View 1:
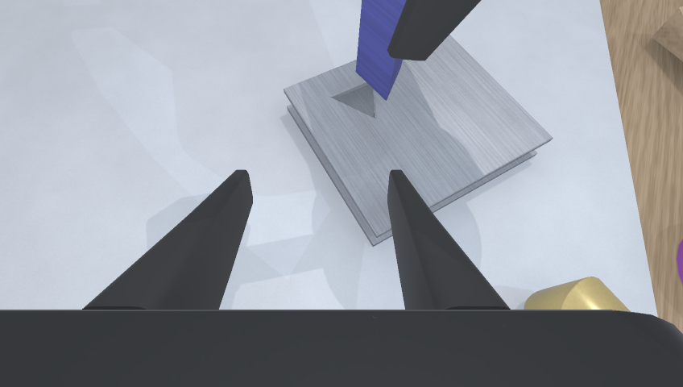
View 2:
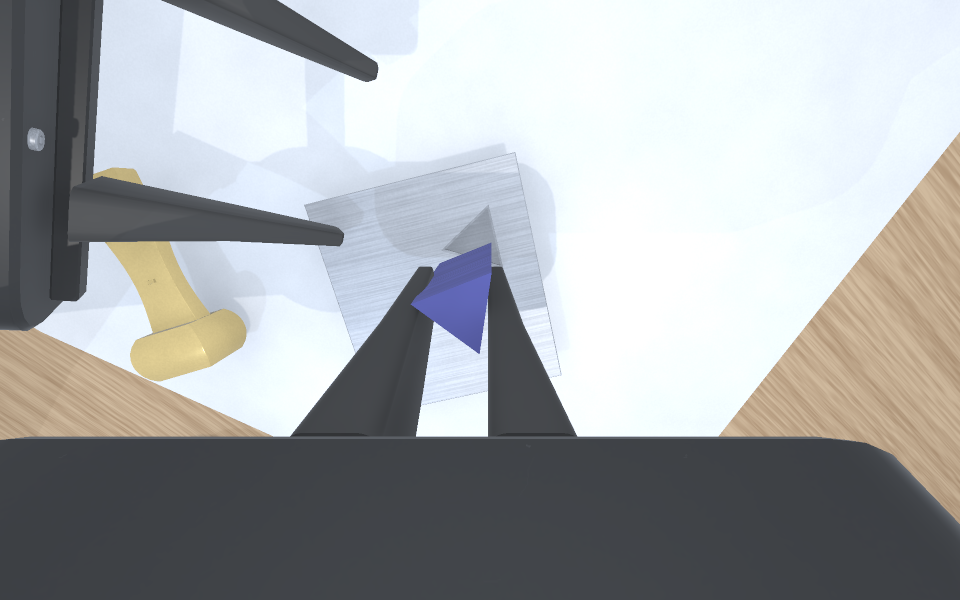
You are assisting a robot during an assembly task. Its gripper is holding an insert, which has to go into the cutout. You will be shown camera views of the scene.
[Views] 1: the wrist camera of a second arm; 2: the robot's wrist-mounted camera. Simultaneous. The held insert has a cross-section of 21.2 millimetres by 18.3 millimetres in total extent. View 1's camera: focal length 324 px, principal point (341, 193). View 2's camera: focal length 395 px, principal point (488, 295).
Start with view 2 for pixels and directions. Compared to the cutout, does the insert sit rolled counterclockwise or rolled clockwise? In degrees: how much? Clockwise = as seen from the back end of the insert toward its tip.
Clockwise, 21°

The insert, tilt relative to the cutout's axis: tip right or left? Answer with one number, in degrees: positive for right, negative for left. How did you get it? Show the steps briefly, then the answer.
Tip at (471, 267)
50 mm back along its center line: (462, 303)
If it were straight, that would be at (463, 303)
The difference has a component of 1.2 px left
At about 3.86 px/mm, that's 1.2 / 3.86 = 0.3 mm
Its back end leans asin(0.3 / 50) = 0° that way
Final answer: 0

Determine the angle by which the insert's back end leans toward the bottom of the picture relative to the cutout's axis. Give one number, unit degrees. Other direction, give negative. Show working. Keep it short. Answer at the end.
Tip at (471, 267)
50 mm back along its center line: (462, 303)
If it were straight, that would be at (463, 303)
The difference has a component of 0.7 px toward the bottom of the picture
At about 3.71 px/mm, that's 0.7 / 3.71 = 0.2 mm
Its back end leans asin(0.2 / 50) = 0° that way
Final answer: 0

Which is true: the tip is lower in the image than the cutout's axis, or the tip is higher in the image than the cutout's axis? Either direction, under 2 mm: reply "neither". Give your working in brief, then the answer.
Tip at (471, 267), cutout at (477, 241)
Gap along the axis ≈ 10.5 mm
Pushed straight in, it lands at (472, 262)
Its miss has a component of 21.1 px toward the bottom of the picture
Scale that way ≈ 2.46 px/mm
Offset = 21.1 / 2.46 = 8.6 mm
Final answer: Lower

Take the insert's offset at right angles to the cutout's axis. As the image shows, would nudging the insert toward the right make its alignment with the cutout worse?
No
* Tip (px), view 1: (380, 80)
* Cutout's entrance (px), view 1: (359, 96)
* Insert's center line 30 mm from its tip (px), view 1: (391, 19)
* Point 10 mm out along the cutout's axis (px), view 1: (361, 81)
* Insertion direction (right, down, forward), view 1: [-0.02, 0.43, 0.90]
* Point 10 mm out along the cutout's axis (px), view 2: (476, 245)
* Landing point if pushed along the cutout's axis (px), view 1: (378, 96)
